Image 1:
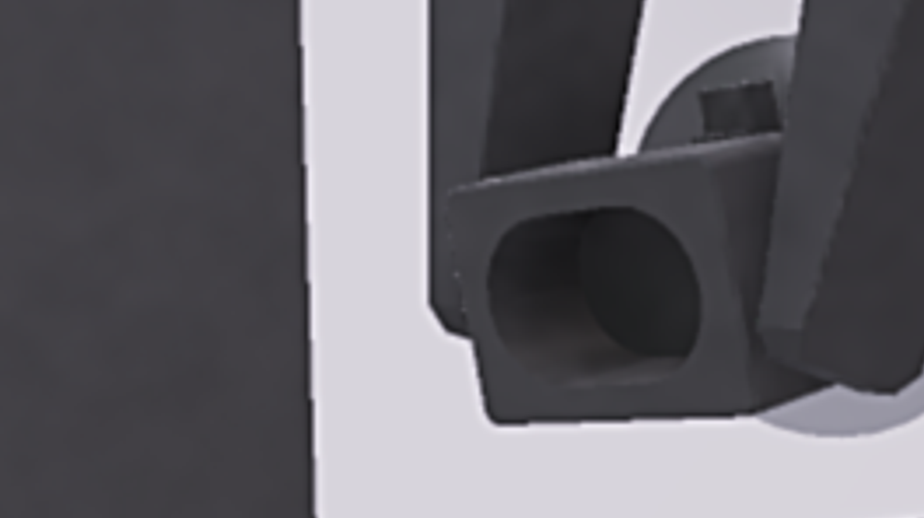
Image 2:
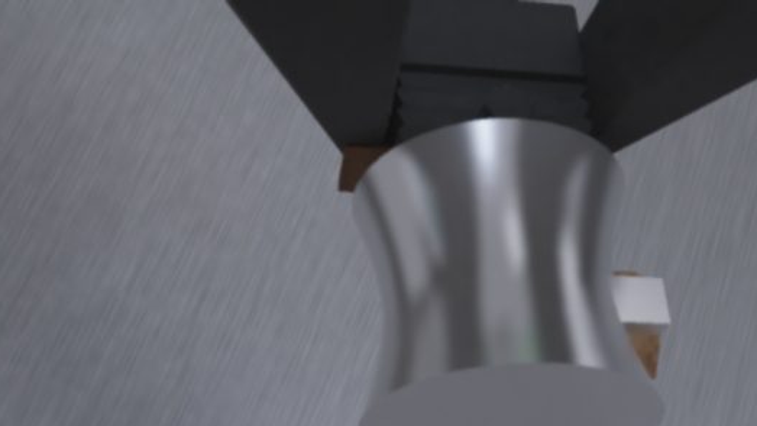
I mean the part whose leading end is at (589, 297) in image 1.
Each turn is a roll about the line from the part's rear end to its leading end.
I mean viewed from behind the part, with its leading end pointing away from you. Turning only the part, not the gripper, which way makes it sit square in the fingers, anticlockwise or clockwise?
Anticlockwise
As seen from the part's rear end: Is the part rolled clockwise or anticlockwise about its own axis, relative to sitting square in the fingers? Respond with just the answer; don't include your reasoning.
Clockwise
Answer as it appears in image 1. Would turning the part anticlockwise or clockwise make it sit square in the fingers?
Clockwise
